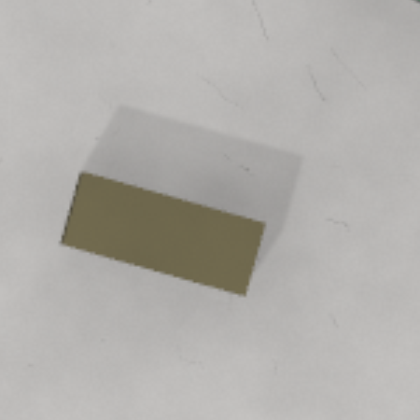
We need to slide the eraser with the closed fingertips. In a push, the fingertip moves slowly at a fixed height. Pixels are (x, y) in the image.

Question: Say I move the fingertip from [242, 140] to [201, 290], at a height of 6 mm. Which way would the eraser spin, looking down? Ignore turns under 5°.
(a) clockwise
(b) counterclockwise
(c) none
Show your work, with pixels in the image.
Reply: In the image, it goes mostly down.
The center of mass is at [161, 233].
The push's line passes right of the center of mass.
Pushing down, right of the center of mass, turns it clockwise.
Answer: a
